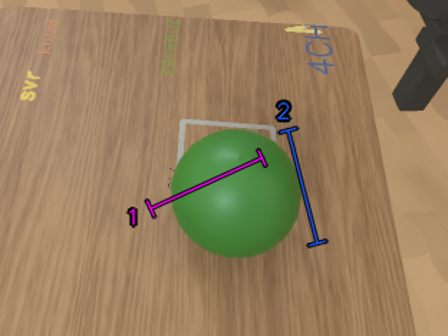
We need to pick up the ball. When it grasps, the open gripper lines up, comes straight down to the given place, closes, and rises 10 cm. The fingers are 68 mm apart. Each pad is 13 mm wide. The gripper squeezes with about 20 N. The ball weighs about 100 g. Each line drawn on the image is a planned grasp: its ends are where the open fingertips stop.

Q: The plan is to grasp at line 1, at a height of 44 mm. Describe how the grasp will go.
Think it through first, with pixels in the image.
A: Open fingertips: (150, 208) and (261, 158)
Way in: a finger hits the ball at (274, 147).
Answer: A finger hits the ball on the way in.
